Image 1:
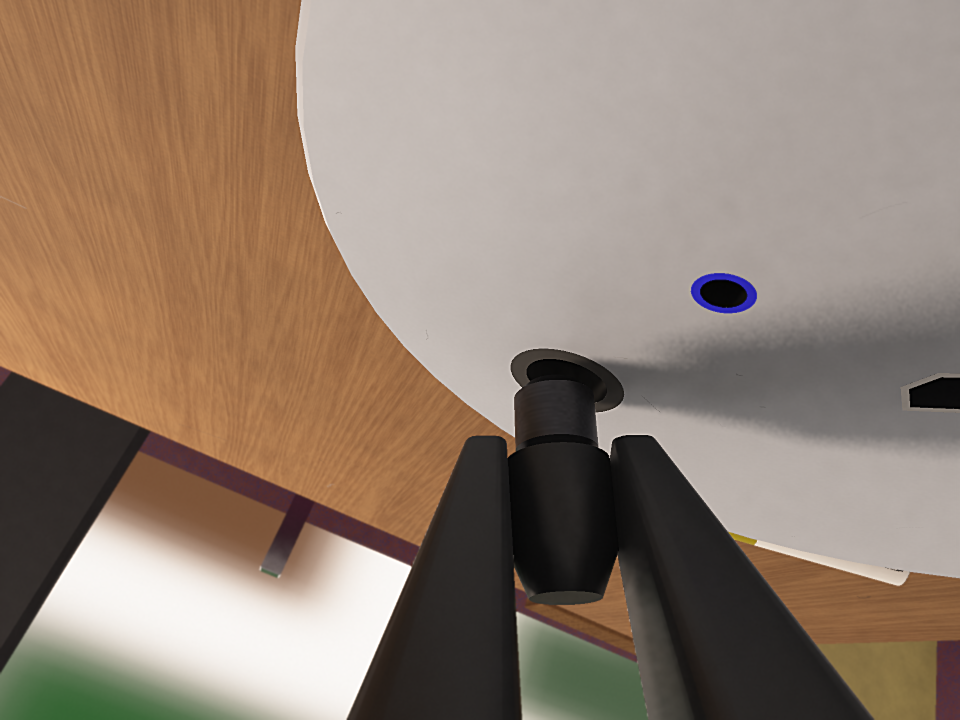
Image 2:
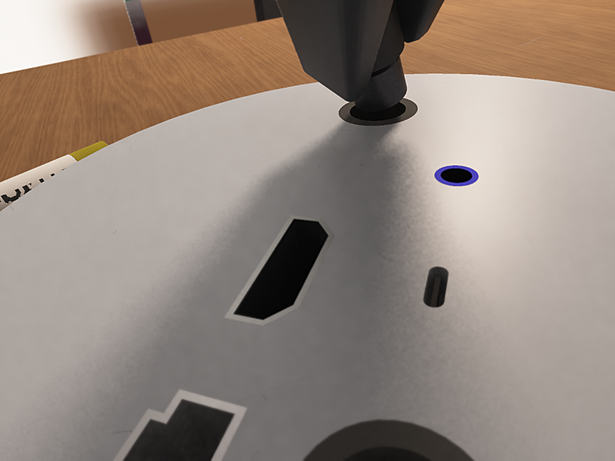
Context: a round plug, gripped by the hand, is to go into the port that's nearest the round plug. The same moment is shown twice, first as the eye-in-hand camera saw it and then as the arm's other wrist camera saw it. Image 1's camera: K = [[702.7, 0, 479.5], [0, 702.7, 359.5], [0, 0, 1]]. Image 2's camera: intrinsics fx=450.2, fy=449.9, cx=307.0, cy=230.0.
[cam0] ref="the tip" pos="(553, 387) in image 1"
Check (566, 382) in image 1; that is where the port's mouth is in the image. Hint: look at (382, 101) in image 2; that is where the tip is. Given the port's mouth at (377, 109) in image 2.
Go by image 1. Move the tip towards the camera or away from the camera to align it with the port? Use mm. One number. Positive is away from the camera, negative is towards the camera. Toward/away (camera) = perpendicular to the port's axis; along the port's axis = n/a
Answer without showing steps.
0
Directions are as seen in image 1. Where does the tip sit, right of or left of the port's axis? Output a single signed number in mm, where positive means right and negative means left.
-2
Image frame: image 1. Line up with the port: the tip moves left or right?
Right
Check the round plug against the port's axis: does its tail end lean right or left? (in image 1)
Right
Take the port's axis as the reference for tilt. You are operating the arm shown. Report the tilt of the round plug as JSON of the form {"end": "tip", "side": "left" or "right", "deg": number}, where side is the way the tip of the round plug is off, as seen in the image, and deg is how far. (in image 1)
{"end": "tip", "side": "left", "deg": 19}
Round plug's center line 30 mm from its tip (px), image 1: (563, 558)
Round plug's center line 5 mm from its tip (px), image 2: (377, 85)
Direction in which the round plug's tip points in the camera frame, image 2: [0.35, 0.62, 0.70]
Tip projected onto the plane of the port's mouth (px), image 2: (382, 107)
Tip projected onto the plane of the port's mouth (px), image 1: (555, 379)
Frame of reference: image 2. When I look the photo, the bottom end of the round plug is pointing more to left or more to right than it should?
right
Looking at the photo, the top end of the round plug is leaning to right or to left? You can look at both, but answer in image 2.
left
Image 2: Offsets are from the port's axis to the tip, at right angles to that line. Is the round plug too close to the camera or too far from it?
Too far
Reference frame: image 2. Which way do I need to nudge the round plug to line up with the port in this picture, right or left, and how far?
Left, 1 mm
